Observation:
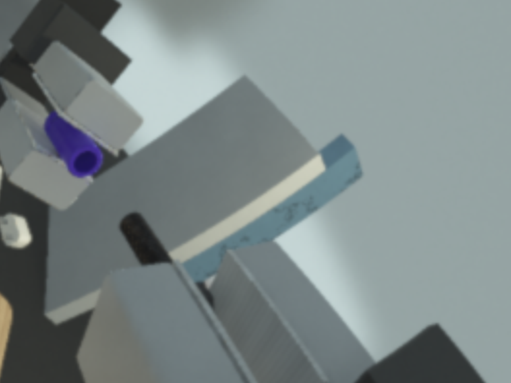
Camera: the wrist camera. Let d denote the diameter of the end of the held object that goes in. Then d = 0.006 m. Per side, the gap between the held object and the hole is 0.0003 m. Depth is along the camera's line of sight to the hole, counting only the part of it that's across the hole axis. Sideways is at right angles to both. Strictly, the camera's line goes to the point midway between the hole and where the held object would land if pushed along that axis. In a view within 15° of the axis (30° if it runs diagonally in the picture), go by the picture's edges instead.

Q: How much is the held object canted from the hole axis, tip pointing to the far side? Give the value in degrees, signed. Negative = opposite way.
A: 0
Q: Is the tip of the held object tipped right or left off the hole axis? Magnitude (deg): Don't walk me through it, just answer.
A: 0°
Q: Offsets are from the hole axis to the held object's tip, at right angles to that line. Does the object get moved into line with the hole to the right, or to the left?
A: left
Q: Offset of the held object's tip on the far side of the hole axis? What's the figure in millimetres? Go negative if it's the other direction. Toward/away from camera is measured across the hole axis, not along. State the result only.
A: +2.0
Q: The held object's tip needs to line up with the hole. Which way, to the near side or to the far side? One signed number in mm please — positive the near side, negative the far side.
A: +2.0
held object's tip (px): [130, 222]
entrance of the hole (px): [85, 162]
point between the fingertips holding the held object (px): [181, 302]
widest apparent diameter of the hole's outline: 26 px
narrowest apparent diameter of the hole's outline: 20 px
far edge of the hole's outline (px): [91, 170]
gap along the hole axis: 24.6 mm
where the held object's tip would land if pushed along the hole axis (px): [92, 165]
